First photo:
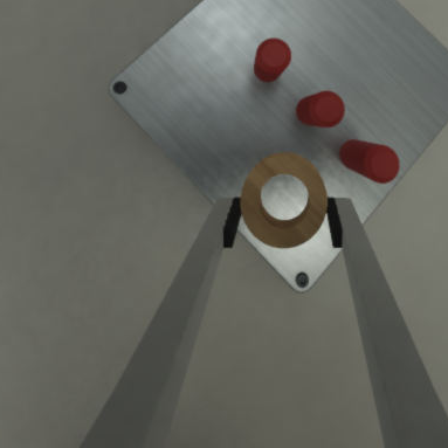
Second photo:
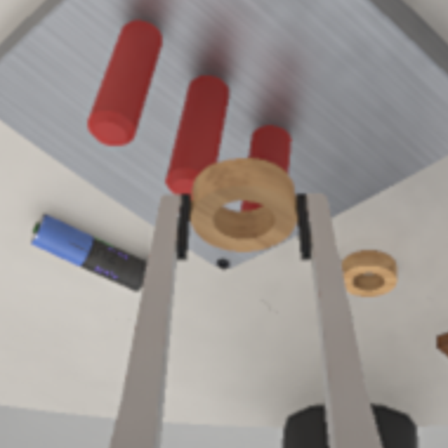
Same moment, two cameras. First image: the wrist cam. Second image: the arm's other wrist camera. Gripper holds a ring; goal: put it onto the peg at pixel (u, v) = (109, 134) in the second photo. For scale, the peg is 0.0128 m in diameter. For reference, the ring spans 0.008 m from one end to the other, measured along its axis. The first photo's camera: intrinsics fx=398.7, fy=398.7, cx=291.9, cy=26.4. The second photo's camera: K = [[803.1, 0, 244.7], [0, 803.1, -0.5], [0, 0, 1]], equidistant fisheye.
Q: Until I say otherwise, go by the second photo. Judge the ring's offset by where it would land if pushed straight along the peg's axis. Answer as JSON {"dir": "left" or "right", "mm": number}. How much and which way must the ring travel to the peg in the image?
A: {"dir": "left", "mm": 34}
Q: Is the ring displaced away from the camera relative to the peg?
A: No
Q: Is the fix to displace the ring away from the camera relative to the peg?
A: Yes
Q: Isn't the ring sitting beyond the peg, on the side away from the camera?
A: No
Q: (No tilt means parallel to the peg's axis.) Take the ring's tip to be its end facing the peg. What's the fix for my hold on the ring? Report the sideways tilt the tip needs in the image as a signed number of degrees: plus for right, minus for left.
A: 6°
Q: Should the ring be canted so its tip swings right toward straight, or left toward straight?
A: Right
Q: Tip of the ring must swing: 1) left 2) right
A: 2
